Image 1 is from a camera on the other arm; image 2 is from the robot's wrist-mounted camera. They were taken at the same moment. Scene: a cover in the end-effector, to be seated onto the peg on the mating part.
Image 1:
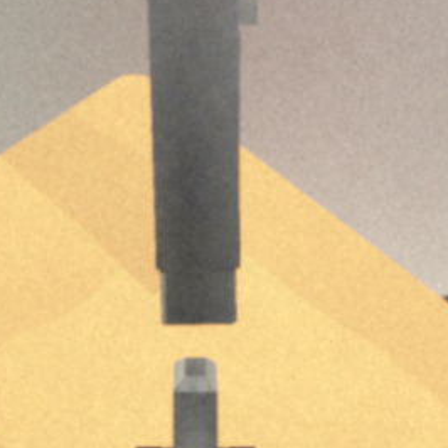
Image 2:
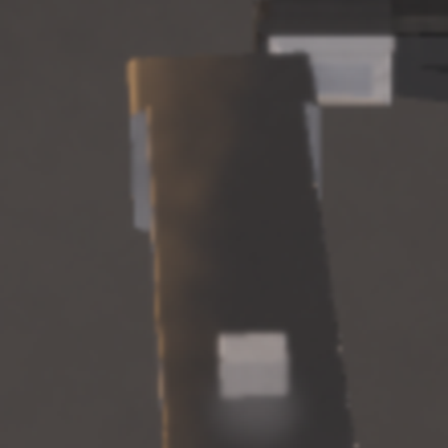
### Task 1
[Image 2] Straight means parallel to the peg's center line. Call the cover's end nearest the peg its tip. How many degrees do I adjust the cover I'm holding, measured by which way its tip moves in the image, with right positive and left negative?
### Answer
4°
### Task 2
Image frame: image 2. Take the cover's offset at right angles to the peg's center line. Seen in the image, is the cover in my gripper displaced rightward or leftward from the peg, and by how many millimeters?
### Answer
Leftward, 9 mm
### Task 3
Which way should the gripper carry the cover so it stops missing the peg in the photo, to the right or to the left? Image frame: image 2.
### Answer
It should carry it to the right.
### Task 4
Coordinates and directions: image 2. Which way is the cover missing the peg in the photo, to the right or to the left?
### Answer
It's missing it to the left.
